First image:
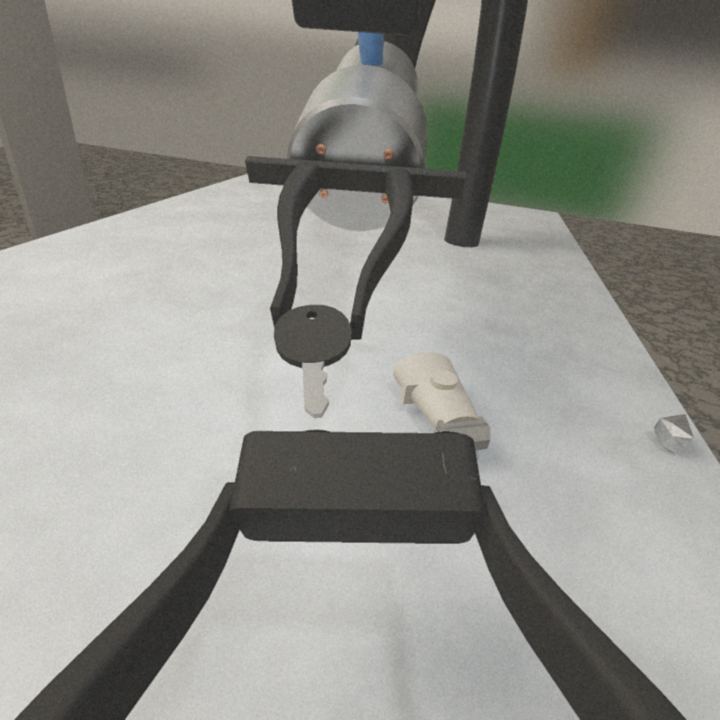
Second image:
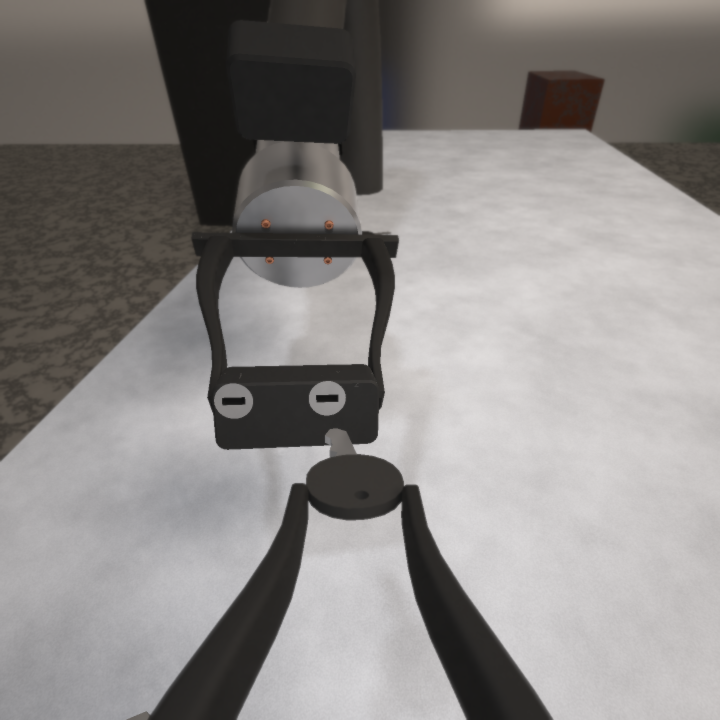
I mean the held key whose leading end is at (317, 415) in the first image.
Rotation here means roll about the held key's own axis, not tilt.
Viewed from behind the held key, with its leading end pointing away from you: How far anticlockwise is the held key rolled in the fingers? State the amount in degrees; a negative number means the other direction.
0
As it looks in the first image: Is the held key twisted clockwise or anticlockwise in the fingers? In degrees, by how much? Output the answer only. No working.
0°
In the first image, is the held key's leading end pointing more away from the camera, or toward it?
toward
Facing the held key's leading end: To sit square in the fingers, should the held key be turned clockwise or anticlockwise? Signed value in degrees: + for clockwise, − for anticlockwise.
0
